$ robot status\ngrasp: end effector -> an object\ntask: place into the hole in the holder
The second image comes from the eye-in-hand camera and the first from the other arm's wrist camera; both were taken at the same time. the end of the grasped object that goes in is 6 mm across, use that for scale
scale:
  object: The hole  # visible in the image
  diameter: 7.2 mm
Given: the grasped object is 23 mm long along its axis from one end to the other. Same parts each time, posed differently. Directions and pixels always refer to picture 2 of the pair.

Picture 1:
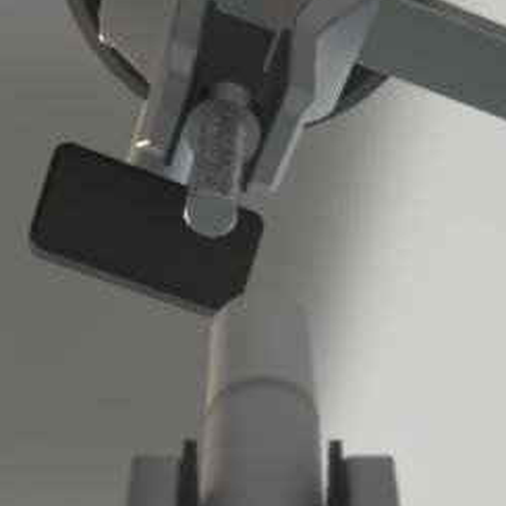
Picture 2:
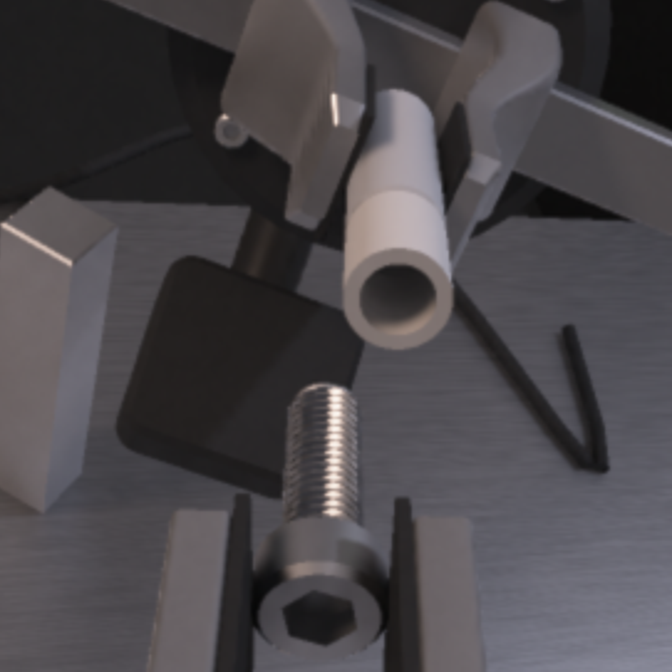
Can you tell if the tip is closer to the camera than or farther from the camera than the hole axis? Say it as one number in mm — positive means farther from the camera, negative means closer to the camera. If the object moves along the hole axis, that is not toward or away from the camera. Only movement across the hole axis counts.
-0.6
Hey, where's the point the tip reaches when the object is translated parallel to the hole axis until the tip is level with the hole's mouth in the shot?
[332, 293]

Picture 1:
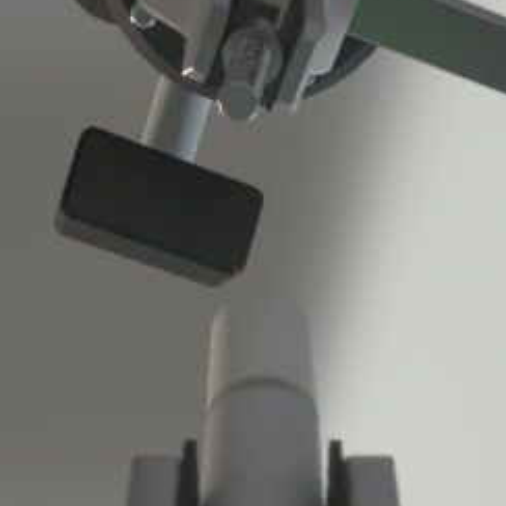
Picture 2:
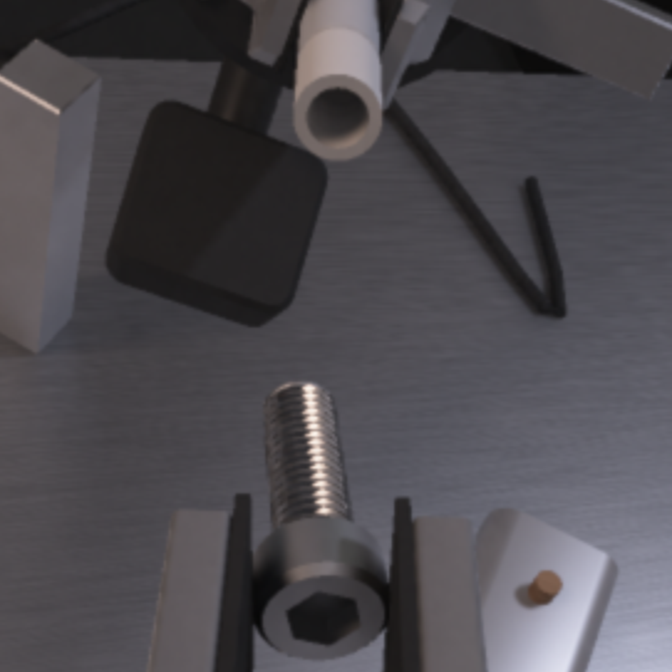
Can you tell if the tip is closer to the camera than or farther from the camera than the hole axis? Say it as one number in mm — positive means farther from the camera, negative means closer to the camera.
-2.6
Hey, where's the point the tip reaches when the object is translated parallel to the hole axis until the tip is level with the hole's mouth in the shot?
[314, 94]
